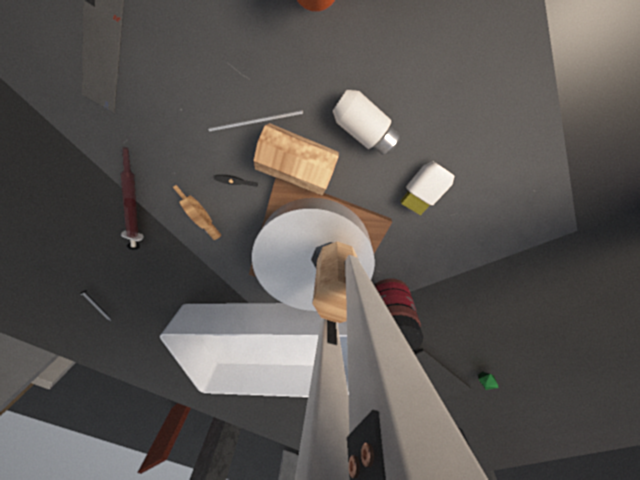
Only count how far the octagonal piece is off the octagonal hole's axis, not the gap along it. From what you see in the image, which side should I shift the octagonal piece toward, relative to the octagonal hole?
The left
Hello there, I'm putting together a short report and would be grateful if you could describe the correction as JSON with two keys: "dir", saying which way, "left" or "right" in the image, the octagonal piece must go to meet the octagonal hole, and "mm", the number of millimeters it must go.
{"dir": "left", "mm": 5.9}
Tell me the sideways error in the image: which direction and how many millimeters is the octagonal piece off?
Right, 5.9 mm
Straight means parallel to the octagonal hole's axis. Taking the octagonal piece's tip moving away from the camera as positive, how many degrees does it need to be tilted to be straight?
-2.5°
